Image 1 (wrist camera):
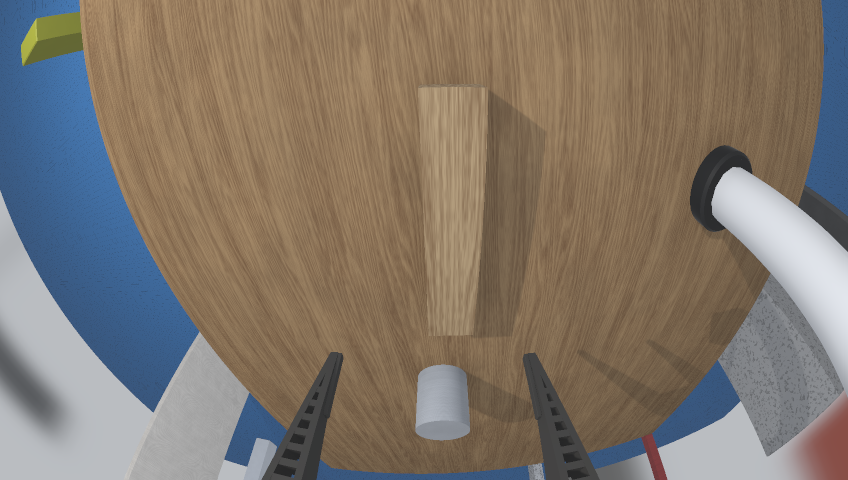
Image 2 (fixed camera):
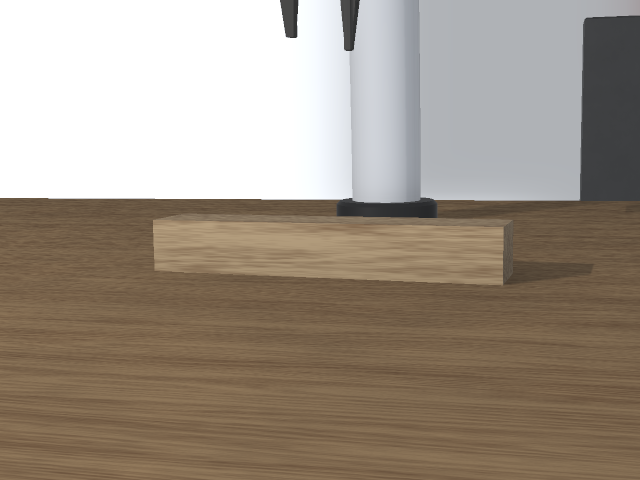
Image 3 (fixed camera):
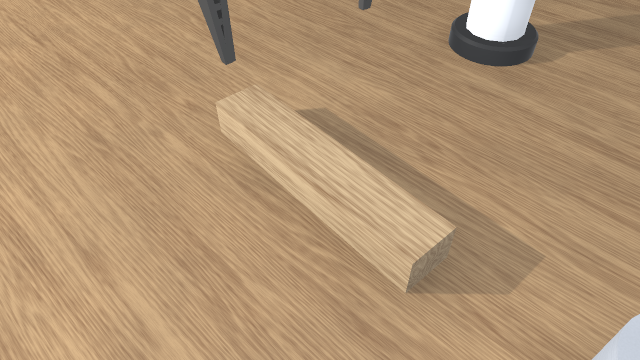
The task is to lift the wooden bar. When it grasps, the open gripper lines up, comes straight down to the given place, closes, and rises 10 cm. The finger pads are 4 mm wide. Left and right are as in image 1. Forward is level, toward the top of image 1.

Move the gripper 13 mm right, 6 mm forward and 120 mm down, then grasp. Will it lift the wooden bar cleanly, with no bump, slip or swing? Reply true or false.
true
